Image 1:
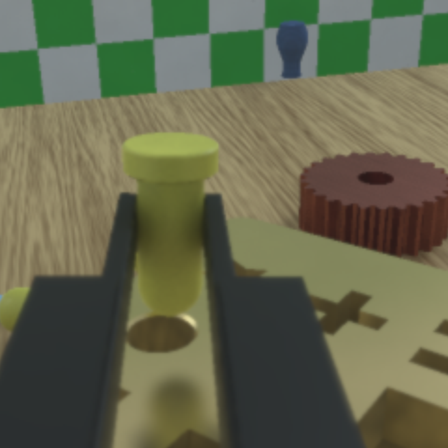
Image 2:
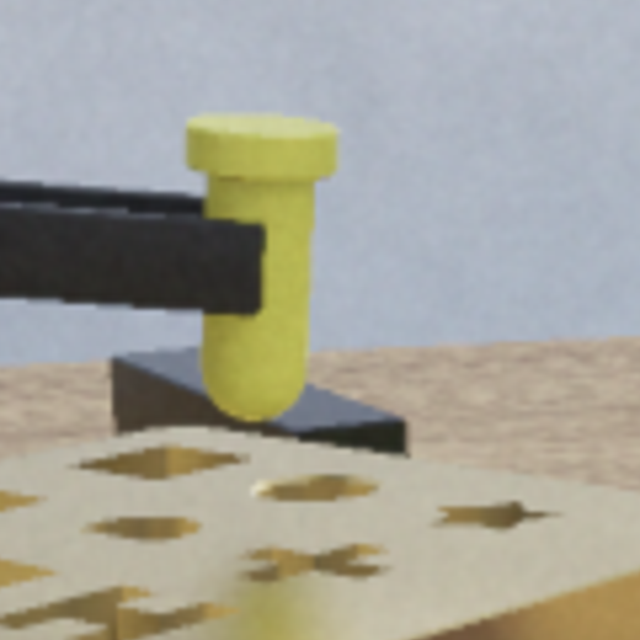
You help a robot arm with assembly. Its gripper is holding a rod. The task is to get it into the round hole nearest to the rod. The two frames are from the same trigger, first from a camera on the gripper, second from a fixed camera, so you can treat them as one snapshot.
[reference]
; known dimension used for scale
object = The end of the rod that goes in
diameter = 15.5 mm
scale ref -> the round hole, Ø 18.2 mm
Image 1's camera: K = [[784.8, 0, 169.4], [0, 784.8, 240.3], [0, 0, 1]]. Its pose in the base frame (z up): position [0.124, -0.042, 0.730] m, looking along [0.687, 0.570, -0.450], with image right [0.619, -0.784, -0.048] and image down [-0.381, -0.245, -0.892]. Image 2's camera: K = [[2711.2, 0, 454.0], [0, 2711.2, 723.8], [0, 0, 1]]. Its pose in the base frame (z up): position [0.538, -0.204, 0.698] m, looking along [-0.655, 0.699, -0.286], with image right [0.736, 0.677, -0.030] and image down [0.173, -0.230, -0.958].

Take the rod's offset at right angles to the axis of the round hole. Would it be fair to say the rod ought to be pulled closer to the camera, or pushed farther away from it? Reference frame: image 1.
pushed
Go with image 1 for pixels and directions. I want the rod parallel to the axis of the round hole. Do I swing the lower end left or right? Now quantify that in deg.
3° right
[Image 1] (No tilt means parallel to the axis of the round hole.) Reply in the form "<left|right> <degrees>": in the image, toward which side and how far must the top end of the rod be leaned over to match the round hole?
left 3
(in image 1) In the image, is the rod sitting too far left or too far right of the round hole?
Right
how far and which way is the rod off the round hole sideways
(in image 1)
2.7 mm right
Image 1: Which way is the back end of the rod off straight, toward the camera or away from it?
Away from the camera, by 5°.
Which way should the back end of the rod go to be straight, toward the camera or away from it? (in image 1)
Toward the camera, by 5°.
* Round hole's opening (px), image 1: (160, 331)
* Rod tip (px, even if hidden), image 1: (170, 312)
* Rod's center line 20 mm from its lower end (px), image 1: (170, 235)
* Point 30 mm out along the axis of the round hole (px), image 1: (154, 227)
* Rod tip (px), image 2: (252, 418)
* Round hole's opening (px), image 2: (316, 487)
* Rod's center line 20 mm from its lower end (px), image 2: (257, 282)
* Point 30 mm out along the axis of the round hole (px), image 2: (307, 283)
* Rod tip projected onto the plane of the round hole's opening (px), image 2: (256, 492)
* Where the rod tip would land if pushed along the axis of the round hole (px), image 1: (172, 349)
